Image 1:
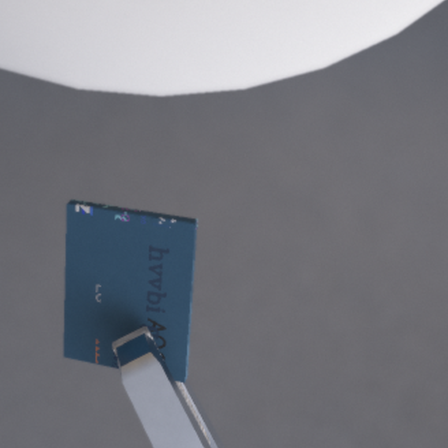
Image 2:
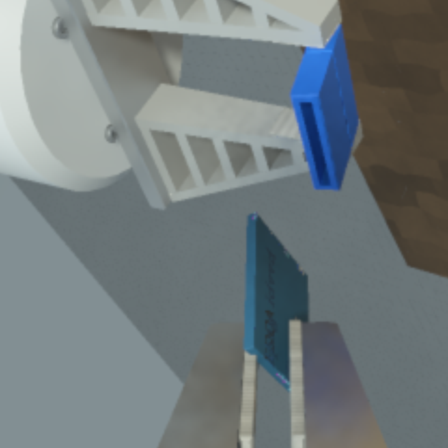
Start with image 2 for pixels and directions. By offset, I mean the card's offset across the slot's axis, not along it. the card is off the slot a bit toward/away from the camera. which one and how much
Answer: away, 6.4 mm
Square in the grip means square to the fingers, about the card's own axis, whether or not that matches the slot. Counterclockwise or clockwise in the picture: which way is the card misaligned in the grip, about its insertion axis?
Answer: counterclockwise
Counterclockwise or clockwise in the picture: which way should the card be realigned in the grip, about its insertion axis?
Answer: clockwise
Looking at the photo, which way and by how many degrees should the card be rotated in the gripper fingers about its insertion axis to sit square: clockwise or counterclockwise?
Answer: clockwise, 26°
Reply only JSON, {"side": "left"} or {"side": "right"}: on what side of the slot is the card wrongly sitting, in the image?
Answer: {"side": "left"}
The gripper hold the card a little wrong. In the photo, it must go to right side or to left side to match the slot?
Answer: Right side
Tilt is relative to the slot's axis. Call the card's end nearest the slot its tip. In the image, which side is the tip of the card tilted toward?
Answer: Left
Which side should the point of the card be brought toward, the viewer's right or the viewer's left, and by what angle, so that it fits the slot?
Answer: The viewer's right, 14°
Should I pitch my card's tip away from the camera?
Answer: No.
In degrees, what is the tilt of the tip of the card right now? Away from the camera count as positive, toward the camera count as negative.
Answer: +3°
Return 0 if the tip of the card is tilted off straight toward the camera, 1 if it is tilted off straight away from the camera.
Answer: 1
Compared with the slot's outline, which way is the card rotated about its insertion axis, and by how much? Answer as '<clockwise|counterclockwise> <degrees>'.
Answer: counterclockwise 14
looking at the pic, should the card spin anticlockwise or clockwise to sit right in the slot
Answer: clockwise
